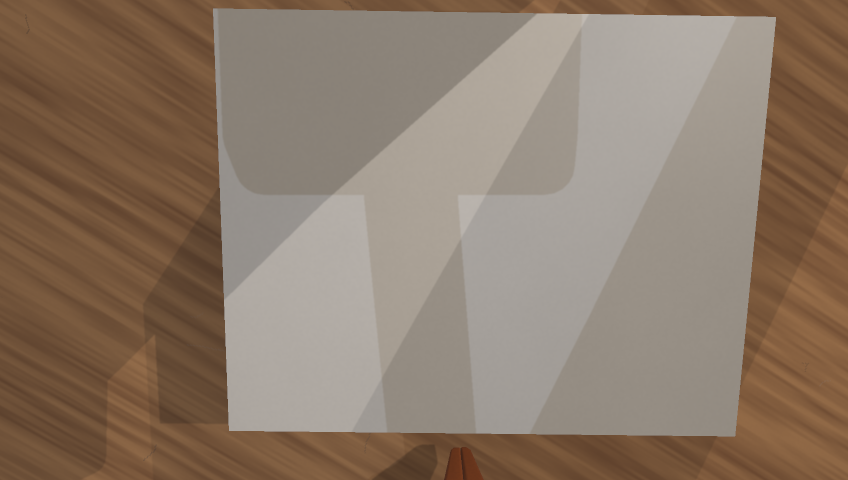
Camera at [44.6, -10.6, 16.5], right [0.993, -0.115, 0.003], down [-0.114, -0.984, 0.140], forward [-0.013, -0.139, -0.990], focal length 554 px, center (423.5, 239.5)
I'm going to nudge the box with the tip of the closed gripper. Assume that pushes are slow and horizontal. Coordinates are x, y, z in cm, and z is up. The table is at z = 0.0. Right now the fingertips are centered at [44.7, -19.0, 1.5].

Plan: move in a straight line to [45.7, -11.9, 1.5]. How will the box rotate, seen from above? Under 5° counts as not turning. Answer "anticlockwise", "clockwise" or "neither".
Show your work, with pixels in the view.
The push goes from [460, 455] to [466, 207].
In the view, it goes mostly up.
The center of mass is at [473, 217]. Projected to the push's height, it's at [467, 211].
The push's line passes through the center of mass.
Pushing up, through the center of mass, slides it with almost no turn.
Answer: neither

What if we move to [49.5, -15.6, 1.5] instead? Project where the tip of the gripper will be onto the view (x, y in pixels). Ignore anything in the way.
[617, 322]

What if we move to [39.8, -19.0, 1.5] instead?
[290, 473]

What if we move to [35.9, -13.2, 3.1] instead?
[82, 309]
